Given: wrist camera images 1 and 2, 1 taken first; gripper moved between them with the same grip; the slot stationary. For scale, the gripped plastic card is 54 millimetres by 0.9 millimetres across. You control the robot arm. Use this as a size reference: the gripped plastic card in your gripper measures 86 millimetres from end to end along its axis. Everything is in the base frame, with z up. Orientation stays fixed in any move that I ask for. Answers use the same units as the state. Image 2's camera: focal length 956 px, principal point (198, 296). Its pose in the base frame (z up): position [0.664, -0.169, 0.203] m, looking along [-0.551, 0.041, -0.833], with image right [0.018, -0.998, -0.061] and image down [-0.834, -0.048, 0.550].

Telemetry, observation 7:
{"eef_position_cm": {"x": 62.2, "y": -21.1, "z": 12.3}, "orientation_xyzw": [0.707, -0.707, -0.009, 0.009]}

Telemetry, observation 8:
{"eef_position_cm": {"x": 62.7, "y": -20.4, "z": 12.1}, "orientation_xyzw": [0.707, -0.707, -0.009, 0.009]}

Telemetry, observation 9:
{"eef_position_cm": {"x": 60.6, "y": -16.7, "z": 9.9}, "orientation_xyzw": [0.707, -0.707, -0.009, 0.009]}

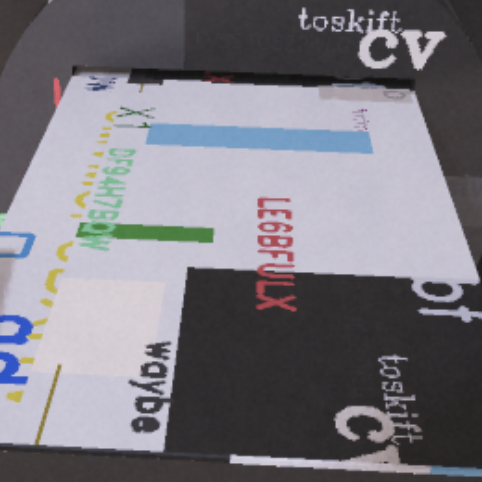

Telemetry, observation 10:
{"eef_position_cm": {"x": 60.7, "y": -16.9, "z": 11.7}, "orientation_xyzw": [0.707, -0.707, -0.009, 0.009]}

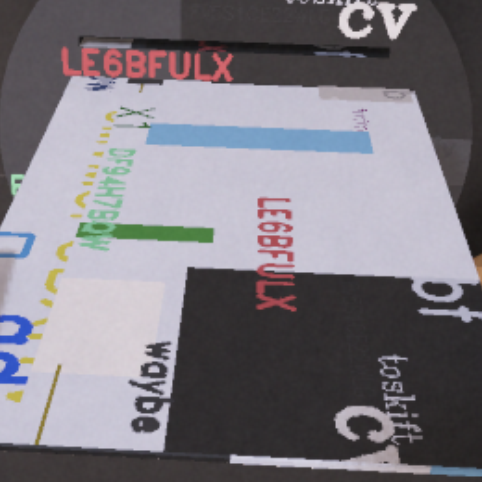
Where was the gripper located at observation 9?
{"x": 60.6, "y": -16.7, "z": 9.9}
